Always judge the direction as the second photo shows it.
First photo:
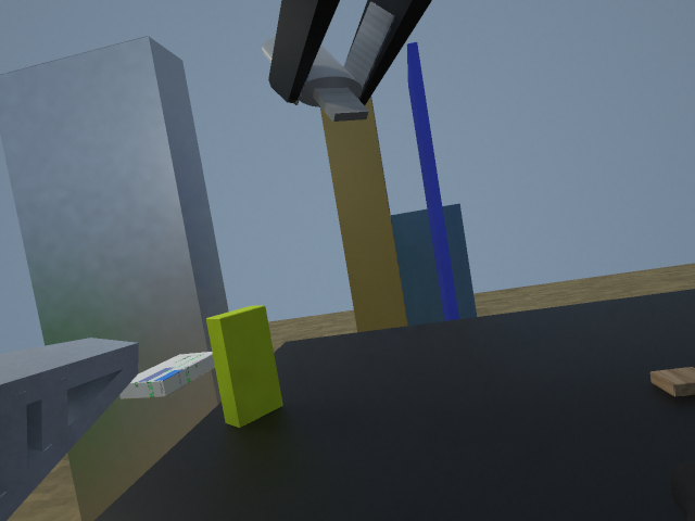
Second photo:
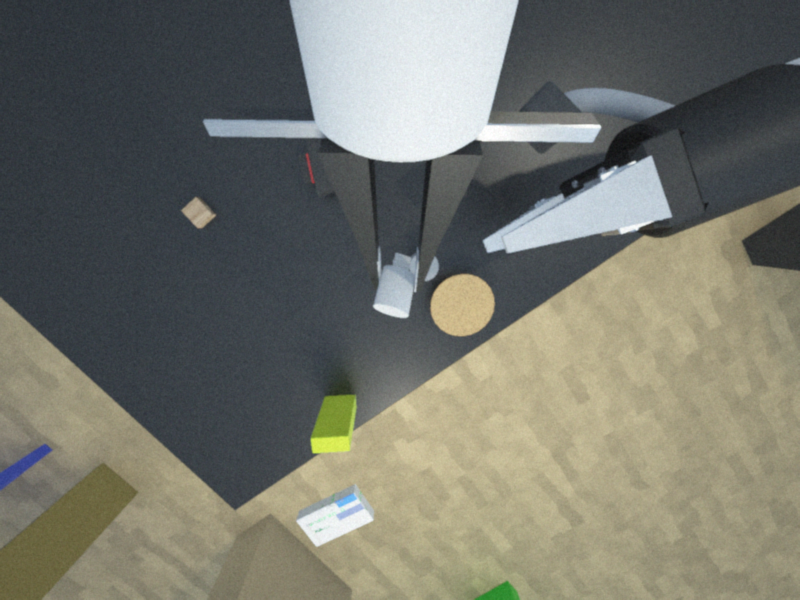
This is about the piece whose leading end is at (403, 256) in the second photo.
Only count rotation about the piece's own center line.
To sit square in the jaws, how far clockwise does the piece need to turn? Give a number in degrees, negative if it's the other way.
-16

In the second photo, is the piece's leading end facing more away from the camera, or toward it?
Away
